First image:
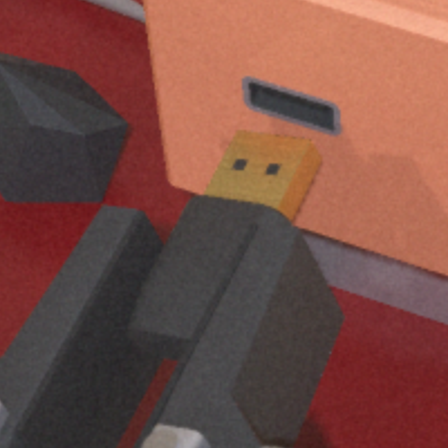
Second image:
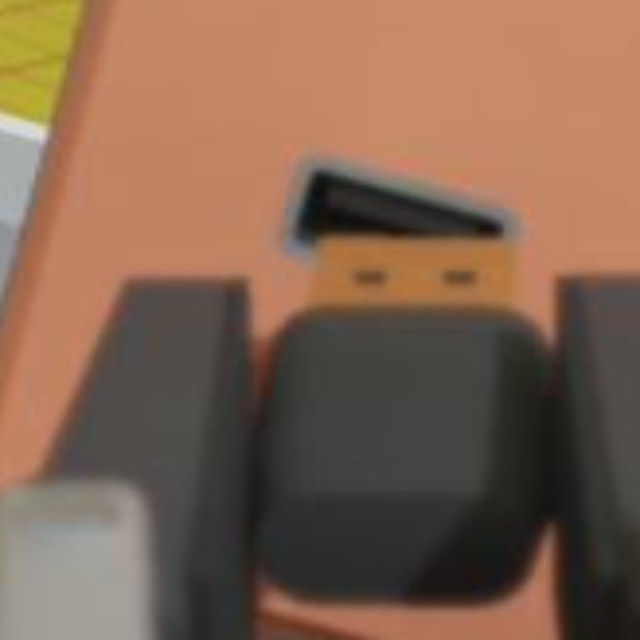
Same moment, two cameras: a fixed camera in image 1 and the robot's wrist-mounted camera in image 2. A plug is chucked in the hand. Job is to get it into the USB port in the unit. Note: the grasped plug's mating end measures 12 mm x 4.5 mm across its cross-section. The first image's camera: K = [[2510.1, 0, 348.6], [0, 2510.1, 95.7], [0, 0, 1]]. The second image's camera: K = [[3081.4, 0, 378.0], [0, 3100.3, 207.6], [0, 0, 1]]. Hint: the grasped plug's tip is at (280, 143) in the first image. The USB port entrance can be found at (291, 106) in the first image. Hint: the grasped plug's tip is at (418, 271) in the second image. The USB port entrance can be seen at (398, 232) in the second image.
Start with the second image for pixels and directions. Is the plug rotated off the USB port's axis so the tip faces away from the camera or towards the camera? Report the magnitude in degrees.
towards, 6.9°
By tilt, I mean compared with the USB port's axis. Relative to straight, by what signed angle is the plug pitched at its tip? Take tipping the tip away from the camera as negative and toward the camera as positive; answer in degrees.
+6.9°
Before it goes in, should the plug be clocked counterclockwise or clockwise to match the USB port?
clockwise
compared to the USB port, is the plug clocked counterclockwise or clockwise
counterclockwise
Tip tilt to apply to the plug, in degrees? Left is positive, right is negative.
+2.0°
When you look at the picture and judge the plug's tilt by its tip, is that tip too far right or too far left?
The tip is too far right.
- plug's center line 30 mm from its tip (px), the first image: (185, 327)
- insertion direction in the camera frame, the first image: [0.40, -0.70, 0.59]
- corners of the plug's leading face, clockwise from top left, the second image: (318, 236), (518, 237), (517, 305), (320, 304)
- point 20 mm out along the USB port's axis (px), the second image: (396, 339)
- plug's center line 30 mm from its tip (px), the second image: (398, 518)
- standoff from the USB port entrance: 7 mm
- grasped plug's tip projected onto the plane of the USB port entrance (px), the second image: (418, 238)
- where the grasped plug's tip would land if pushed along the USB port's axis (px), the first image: (300, 108)
